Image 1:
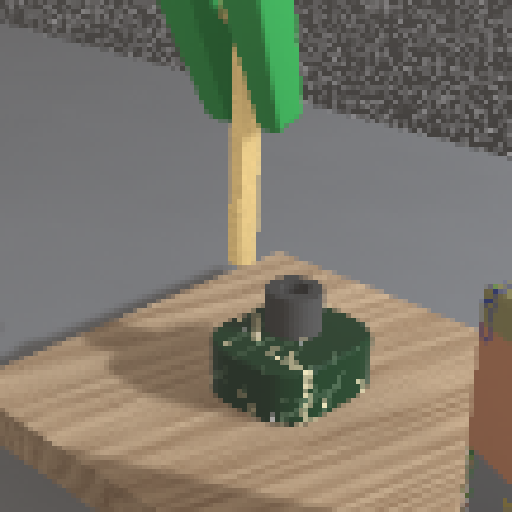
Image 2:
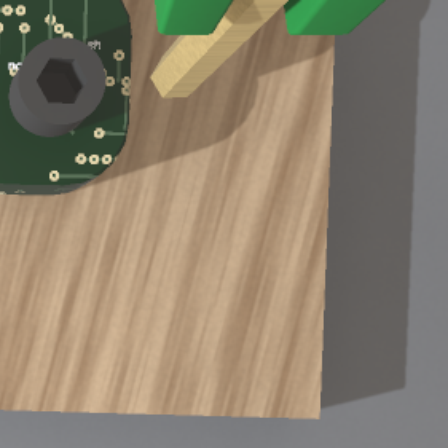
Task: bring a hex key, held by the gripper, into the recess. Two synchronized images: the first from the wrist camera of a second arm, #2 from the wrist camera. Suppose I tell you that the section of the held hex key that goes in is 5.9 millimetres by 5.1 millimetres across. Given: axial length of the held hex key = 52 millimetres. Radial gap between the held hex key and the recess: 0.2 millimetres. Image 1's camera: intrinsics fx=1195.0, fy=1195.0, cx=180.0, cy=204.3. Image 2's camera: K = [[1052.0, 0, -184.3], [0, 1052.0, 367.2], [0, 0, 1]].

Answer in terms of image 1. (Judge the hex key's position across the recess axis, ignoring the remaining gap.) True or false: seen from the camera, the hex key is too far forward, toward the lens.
False
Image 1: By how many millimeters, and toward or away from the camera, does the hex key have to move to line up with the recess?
9 mm toward the camera.
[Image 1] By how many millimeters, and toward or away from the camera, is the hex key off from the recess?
9 mm away from the camera.
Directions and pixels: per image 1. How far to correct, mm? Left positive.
-10 mm
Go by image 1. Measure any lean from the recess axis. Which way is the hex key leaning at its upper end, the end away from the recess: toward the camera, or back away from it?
Toward the camera
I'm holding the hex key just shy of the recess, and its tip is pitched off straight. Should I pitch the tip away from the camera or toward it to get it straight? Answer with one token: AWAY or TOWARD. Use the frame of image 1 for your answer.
TOWARD
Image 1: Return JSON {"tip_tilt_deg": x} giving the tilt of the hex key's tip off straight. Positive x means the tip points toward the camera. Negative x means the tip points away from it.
{"tip_tilt_deg": -3}
